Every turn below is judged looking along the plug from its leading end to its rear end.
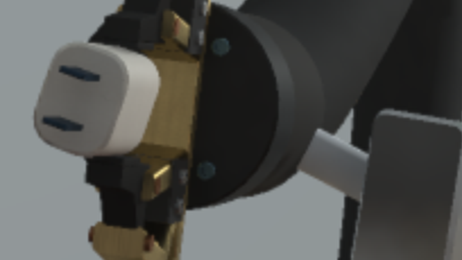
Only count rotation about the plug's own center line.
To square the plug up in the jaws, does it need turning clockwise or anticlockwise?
Anticlockwise
